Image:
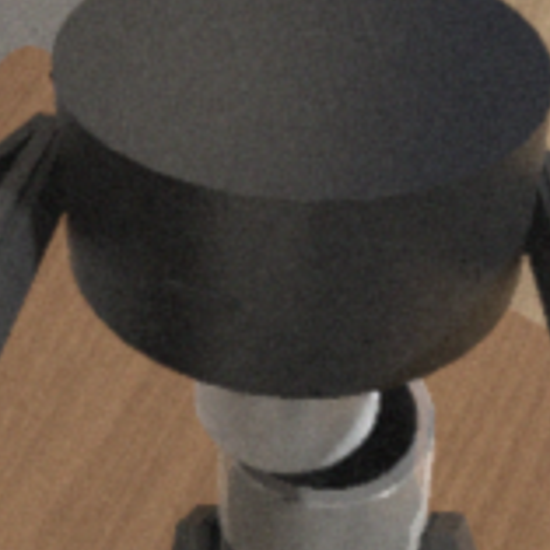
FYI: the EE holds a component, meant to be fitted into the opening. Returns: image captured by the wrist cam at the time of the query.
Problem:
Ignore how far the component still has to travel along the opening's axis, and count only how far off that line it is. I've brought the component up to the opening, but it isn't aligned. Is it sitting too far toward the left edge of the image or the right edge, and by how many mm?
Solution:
The left edge, 6 mm
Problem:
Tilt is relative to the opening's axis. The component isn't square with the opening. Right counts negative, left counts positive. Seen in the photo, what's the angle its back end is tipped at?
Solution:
-2°
